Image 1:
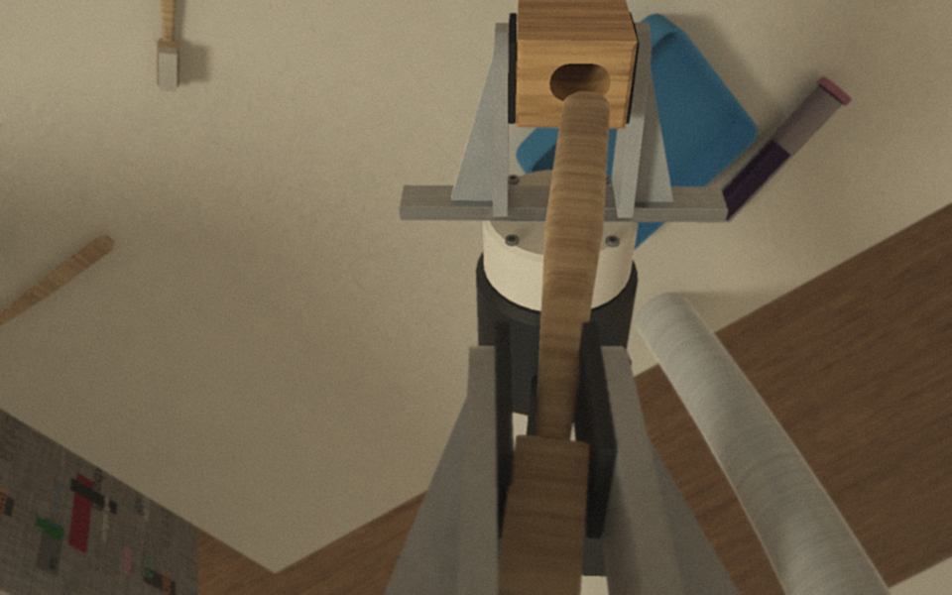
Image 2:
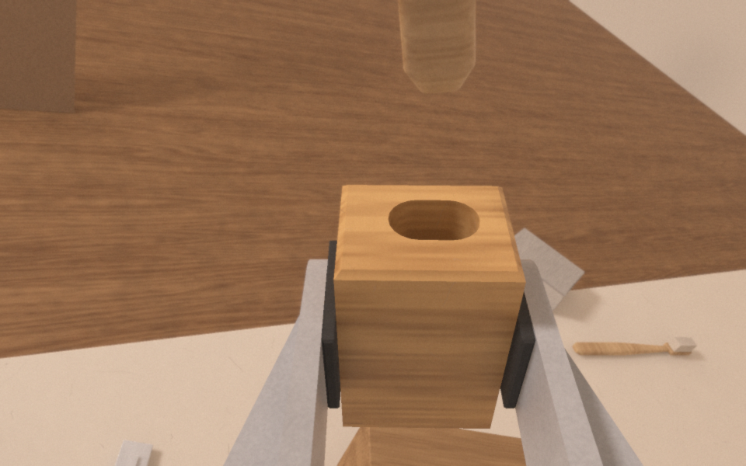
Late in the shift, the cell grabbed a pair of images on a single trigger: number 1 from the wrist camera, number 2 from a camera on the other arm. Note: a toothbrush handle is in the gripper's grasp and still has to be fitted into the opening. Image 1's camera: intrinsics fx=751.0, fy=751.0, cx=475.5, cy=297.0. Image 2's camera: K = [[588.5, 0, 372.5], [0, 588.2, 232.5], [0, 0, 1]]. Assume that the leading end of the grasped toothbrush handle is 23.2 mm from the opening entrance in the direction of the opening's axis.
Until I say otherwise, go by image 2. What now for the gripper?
Tilt the toothbrush handle's rear end 6° right and 3° to the far side, pivoting on its leading end. Move the toothbrush handle 7.0 mm to the near side. Then push it straight in.
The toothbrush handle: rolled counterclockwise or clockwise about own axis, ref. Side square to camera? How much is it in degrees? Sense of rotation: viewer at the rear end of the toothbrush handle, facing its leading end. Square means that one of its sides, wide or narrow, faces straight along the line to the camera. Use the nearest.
3° counterclockwise
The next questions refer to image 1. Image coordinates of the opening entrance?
(579,83)
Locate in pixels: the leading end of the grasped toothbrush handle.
(587,98)
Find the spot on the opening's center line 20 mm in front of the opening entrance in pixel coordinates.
(584,118)
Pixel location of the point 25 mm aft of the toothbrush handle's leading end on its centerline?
(581,153)
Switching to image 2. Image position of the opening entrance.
(434,219)
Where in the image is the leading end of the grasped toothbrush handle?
(440,86)
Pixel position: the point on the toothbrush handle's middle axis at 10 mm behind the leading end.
(437,30)
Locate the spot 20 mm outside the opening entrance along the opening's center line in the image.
(442,125)
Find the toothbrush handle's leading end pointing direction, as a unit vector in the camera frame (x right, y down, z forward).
[0.11, 0.73, 0.68]
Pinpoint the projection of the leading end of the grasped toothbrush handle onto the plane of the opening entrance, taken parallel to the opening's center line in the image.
(431,196)
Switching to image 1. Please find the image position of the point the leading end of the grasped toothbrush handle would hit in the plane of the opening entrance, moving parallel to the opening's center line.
(581,59)
